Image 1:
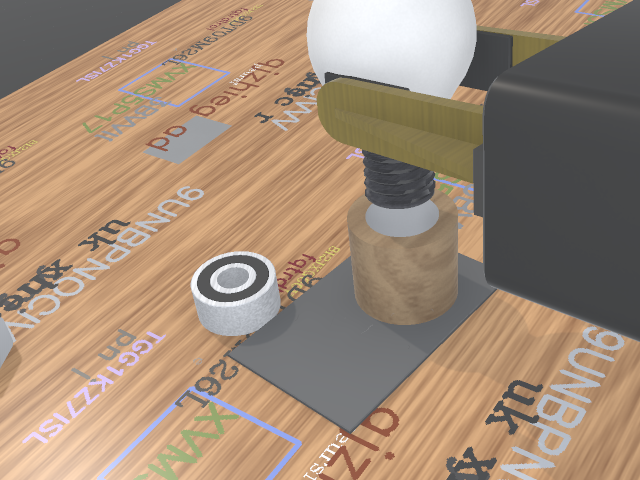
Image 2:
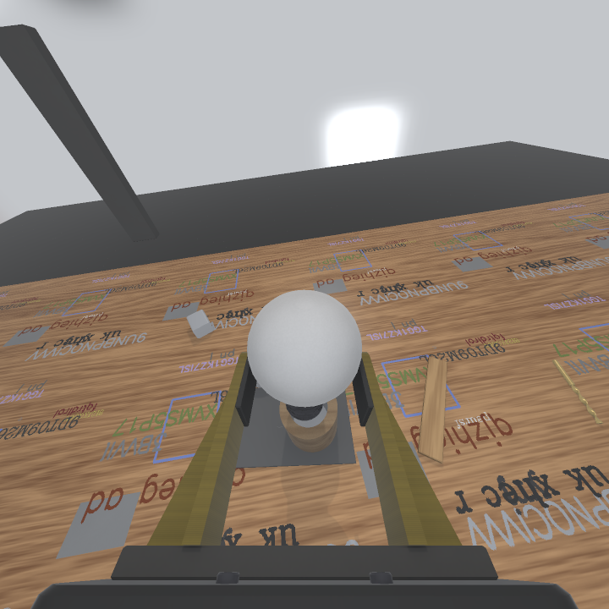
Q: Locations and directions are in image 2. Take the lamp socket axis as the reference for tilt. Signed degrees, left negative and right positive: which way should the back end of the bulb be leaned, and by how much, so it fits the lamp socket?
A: -6°

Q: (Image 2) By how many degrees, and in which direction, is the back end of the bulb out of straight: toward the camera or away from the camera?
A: 4°, away from the camera

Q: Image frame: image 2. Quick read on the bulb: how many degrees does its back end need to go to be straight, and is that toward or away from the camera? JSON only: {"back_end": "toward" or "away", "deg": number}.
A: {"back_end": "toward", "deg": 4}

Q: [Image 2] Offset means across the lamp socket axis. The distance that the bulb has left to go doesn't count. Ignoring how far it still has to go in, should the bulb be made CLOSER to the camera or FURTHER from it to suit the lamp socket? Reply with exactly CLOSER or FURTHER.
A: FURTHER

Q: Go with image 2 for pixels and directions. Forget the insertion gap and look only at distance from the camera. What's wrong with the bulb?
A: Too close to the camera.

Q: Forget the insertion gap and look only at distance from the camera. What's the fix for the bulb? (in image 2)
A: Move it away from the camera.

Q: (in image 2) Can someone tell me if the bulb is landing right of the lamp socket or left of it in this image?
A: It's landing left of it.
